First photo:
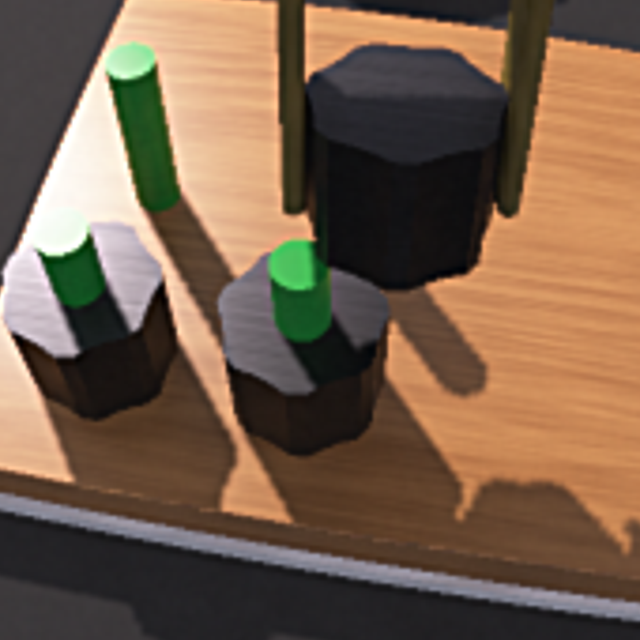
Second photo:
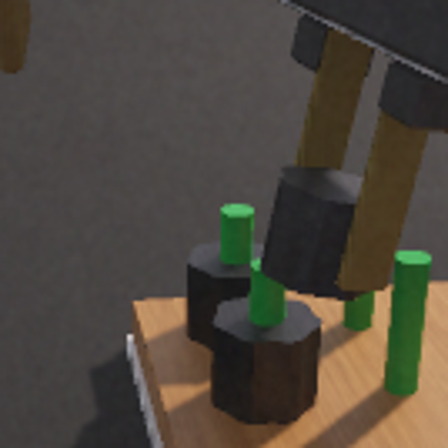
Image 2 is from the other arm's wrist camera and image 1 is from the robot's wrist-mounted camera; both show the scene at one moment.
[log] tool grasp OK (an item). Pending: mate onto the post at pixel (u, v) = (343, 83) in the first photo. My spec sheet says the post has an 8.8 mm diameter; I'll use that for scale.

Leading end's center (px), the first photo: (398, 225)
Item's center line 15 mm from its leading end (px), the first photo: (404, 142)
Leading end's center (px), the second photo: (314, 276)
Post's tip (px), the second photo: (413, 257)
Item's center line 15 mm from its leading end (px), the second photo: (329, 215)
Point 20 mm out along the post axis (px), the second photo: (421, 180)
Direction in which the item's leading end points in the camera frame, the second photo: [-0.20, 0.93, 0.32]
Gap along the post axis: 2.4 mm
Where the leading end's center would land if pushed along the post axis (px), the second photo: (313, 286)
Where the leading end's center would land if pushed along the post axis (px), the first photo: (397, 235)

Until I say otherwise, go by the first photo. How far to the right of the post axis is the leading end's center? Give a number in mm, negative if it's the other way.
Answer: 8.9

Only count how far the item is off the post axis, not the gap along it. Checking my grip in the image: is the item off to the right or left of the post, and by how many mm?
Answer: Right, 8.9 mm

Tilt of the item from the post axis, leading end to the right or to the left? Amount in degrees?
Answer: 0 degrees

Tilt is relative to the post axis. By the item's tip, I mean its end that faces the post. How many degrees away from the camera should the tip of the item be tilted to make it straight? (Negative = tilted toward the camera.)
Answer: 10°

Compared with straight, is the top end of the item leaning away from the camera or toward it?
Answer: Away

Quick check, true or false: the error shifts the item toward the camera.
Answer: True

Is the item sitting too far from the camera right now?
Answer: No

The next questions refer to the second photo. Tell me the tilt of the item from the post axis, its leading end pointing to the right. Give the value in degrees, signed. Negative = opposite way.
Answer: -9

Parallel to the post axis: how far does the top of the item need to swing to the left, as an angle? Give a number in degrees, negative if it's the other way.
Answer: 9
